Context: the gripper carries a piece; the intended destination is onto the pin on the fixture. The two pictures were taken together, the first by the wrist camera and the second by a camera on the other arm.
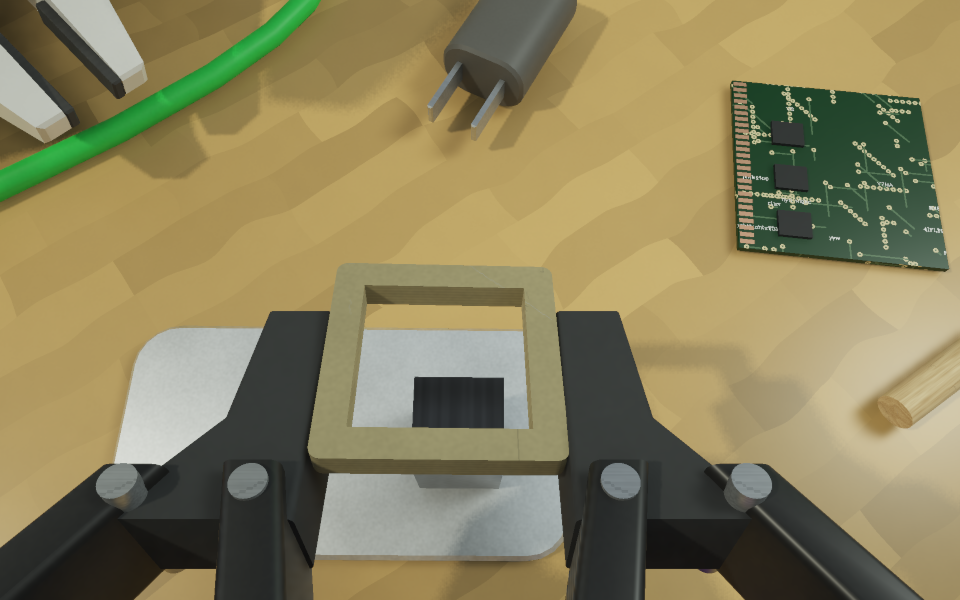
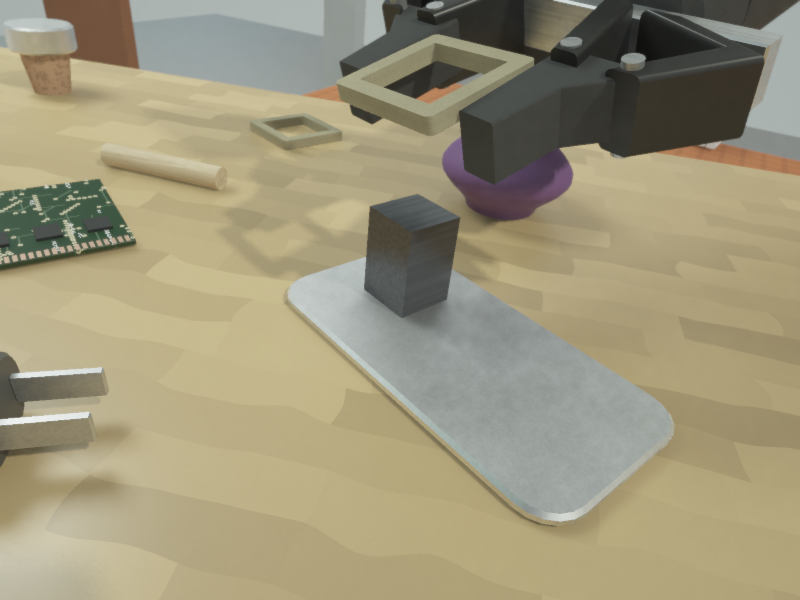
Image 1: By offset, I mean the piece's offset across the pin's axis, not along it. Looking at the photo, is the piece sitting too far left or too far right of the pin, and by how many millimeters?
Too far left, 1.8 mm
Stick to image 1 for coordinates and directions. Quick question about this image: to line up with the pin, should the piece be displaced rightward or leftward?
It should be displaced rightward.
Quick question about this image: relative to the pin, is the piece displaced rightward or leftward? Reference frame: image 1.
It's displaced leftward.
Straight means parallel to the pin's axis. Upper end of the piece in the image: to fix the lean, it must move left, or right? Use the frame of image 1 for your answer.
left
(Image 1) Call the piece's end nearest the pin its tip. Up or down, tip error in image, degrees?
Down 17°
